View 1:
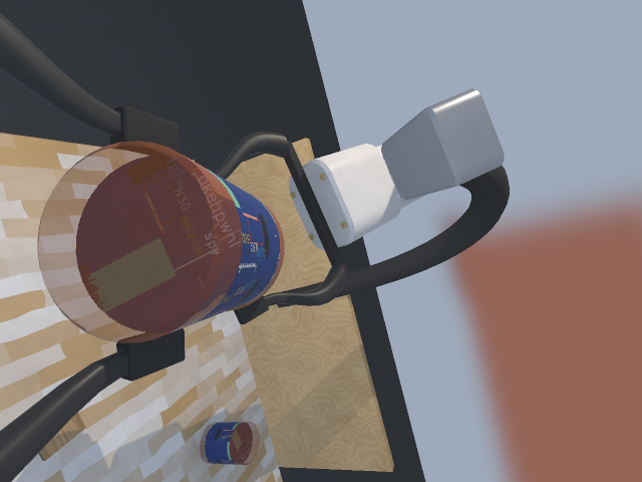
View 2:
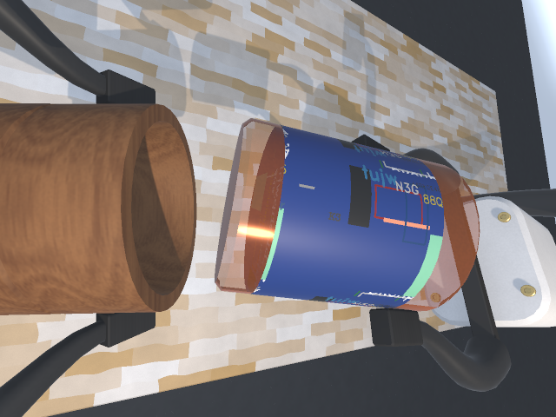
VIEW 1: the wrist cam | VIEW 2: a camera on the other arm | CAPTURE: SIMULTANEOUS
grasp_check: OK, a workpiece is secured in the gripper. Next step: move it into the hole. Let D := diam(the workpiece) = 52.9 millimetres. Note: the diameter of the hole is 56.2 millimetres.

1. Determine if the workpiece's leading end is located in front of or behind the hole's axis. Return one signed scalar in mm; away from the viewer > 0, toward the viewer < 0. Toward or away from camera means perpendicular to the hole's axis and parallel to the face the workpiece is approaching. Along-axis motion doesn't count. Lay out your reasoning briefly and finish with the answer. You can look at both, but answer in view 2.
Leading end at (228, 202), hole at (171, 208)
Gap along the axis ≈ 19.8 mm
Pushed straight in, it lands at (163, 203)
Its miss has a component of 7.9 px toward the viewer
Scale that way ≈ 1.1 px/mm
Offset = 7.9 / 1.1 = 7.2 mm
=> -7.2

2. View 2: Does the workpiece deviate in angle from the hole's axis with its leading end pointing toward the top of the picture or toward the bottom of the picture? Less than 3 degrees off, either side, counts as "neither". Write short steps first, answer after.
Leading end at (228, 202)
50 mm back along its center line: (370, 227)
If it were straight, that would be at (385, 201)
The difference has a component of 26.9 px toward the bottom of the picture
At about 2.98 px/mm, that's 26.9 / 2.98 = 9.0 mm
Its rear end leans asin(9.0 / 50) = 10° that way, so its leading end points toward the top of the picture
=> Up

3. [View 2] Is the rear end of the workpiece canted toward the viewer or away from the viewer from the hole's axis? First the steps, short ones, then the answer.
If it were straight, the workpiece would be seen about 82° from end-on
It's seen about 93° from end-on
Its rear end leans 93 - 82 = 11° away from the viewer, so its leading end points toward the viewer
=> Away
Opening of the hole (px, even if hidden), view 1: (221, 249)
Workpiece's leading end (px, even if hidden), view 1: (230, 248)
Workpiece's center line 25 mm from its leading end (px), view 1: (204, 246)
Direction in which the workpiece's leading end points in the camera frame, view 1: [0.12, 0.05, 0.99]
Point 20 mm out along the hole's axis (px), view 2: (231, 207)
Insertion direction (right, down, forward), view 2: [-1.00, 0.01, -0.03]
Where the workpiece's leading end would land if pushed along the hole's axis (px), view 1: (235, 246)

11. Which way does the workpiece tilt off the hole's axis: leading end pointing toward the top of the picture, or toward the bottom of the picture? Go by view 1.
Down
